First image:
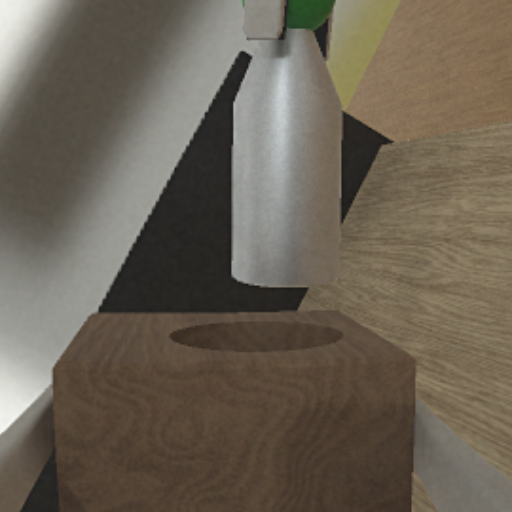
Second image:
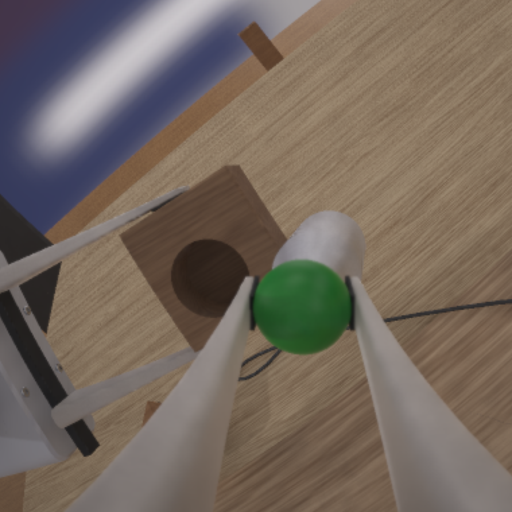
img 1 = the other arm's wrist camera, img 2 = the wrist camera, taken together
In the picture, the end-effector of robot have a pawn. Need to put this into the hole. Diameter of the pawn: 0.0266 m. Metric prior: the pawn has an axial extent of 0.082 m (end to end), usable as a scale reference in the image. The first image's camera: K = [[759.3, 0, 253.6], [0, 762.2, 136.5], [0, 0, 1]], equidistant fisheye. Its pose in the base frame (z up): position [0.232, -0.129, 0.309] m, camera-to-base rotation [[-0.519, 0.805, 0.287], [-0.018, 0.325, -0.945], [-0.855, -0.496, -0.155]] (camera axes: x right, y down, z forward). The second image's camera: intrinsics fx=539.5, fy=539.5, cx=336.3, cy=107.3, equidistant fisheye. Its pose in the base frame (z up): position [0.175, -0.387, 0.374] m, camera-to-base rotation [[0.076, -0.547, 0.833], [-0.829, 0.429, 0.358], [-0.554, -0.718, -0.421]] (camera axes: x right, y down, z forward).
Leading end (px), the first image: (285, 276)
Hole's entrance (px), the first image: (256, 335)
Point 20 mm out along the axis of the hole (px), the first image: (255, 226)
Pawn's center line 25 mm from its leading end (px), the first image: (286, 175)
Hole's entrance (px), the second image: (209, 279)
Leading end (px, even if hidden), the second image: (329, 245)
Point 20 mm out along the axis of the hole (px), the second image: (197, 290)
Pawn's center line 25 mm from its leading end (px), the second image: (322, 262)
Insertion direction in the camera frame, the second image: [-0.01, 0.10, 1.00]
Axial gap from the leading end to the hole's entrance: 6.0 mm
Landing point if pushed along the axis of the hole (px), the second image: (329, 243)
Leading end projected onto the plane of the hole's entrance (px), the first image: (285, 300)

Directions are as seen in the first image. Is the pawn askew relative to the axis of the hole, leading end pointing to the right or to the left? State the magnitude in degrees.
1° left

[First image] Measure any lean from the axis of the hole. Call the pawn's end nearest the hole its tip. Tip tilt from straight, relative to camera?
6° away from the camera.

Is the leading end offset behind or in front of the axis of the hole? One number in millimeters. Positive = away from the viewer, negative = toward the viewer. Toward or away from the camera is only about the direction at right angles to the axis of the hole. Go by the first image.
48.9

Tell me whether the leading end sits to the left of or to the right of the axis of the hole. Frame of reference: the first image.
Right

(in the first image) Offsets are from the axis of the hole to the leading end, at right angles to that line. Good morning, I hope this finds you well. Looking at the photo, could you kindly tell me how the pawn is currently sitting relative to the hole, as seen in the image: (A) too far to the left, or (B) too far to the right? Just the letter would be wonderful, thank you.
B
